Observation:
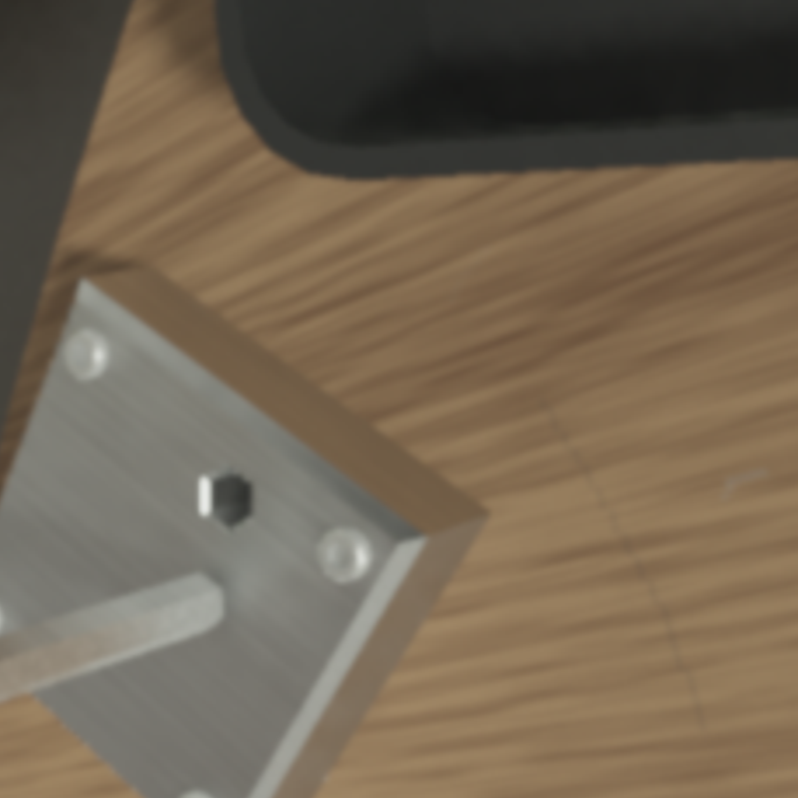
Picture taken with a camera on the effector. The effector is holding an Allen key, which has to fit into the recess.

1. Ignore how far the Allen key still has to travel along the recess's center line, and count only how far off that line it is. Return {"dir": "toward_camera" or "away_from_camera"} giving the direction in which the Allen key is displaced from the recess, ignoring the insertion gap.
{"dir": "away_from_camera"}

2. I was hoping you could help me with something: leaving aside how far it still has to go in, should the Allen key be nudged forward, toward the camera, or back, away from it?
forward

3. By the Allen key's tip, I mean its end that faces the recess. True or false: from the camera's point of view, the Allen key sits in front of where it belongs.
False

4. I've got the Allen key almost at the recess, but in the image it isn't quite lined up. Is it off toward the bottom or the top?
bottom

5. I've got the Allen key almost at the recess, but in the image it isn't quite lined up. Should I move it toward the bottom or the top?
top
